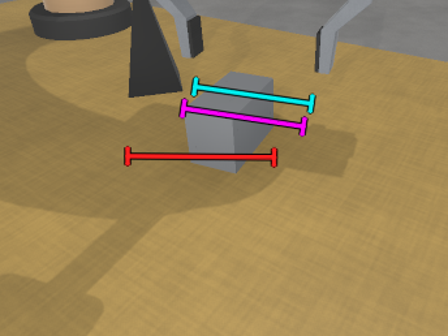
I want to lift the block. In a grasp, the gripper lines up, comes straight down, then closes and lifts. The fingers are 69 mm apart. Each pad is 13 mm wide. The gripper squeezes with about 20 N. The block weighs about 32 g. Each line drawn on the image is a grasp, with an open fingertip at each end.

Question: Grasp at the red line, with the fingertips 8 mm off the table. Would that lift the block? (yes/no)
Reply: no
